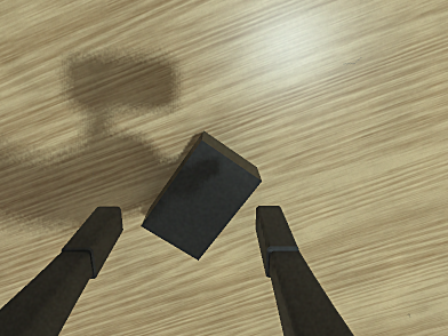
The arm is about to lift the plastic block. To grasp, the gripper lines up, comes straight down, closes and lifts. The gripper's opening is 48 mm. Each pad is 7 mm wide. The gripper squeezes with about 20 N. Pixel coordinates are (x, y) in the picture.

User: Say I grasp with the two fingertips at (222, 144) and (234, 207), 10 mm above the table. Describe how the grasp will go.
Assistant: A finger hits the plastic block on the way in.
